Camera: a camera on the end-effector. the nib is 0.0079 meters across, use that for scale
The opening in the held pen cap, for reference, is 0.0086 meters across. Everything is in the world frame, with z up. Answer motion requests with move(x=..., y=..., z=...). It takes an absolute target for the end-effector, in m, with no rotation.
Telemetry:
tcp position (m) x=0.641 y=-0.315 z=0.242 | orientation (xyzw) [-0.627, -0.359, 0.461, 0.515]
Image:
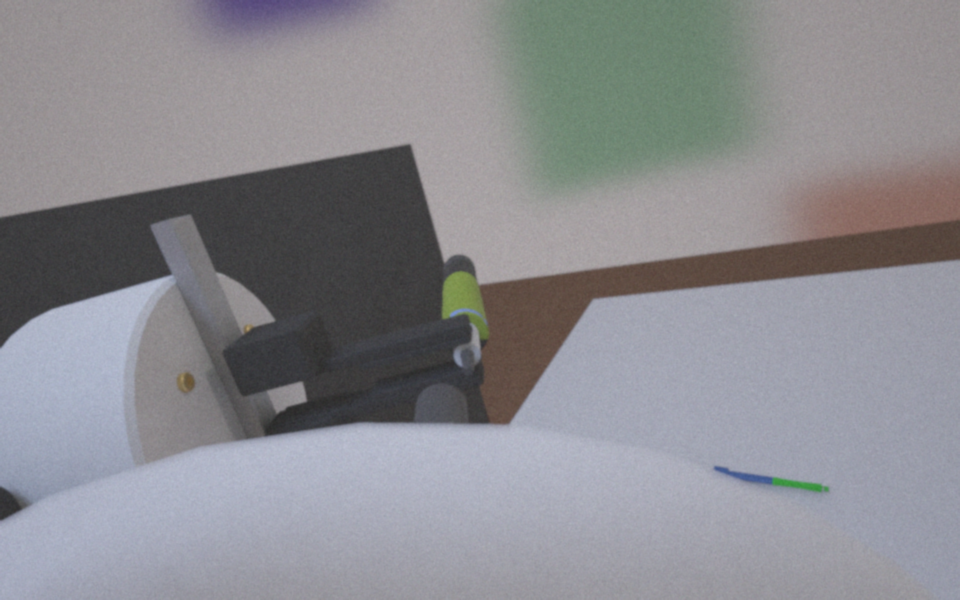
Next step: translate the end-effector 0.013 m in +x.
move(x=0.654, y=-0.315, z=0.242)

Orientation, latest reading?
[-0.627, -0.359, 0.461, 0.515]
